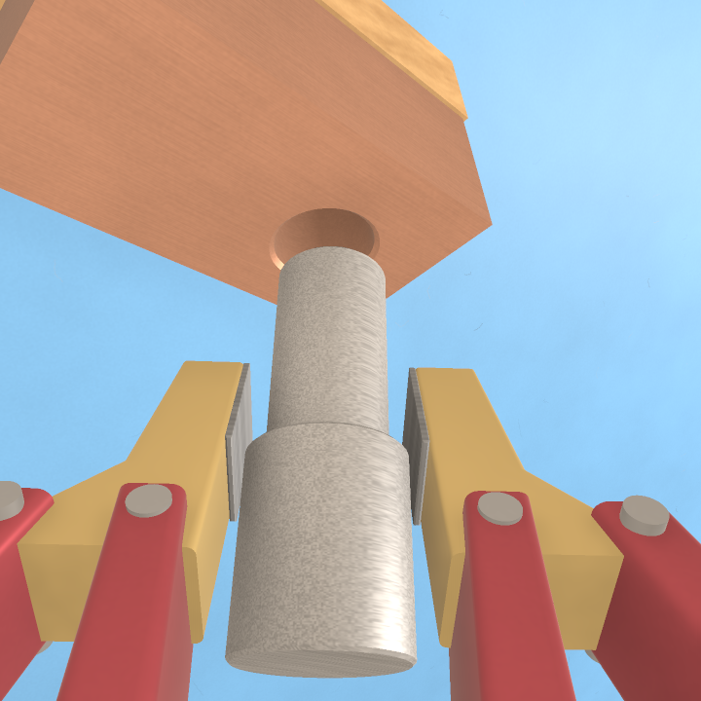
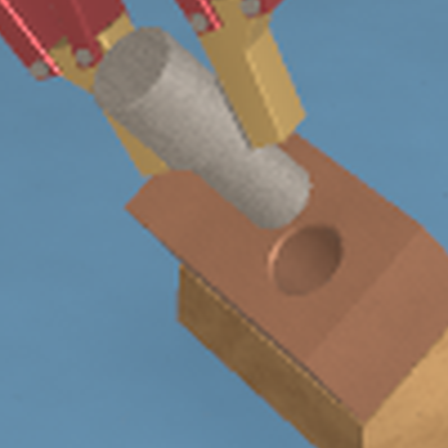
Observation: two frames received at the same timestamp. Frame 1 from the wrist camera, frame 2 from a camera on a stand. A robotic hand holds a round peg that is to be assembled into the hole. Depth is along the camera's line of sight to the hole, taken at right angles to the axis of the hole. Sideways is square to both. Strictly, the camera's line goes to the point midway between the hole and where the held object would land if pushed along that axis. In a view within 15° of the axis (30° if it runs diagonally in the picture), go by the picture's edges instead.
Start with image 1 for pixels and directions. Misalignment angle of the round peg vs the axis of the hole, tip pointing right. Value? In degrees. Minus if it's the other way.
6
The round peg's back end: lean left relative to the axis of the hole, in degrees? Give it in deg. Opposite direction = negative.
6
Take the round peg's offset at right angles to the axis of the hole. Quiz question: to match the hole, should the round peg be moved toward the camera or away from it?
Away from it
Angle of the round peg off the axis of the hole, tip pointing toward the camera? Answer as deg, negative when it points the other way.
-1
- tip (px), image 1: (332, 276)
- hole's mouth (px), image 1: (324, 247)
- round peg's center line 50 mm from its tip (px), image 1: (323, 569)
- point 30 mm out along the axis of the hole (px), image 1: (338, 381)
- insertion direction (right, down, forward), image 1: [-0.10, -0.84, 0.53]
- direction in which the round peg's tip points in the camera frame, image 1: [0.01, -0.84, 0.54]
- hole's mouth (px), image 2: (305, 257)
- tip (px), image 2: (282, 199)
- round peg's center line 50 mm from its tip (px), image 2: (161, 93)
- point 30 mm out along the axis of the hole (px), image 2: (245, 195)
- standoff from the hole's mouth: 14.0 mm
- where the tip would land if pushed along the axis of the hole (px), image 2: (310, 228)
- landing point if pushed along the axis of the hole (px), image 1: (326, 217)
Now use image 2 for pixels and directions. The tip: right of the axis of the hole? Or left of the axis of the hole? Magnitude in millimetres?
right, 6.0 mm
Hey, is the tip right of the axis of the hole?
yes
